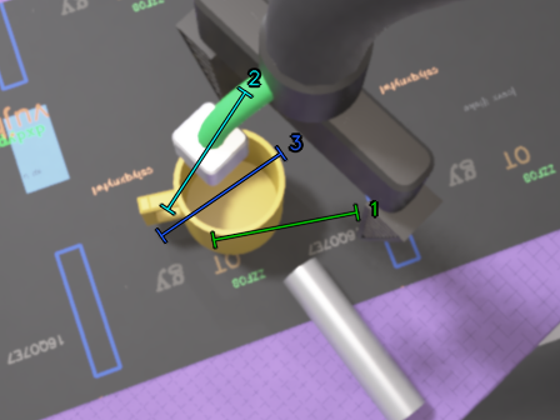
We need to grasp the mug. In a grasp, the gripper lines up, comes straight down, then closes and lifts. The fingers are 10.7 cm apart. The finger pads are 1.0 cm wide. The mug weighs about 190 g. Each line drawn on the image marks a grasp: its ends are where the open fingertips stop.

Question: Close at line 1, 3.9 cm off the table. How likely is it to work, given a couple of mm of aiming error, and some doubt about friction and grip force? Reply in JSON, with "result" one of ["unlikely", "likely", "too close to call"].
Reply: {"result": "unlikely"}
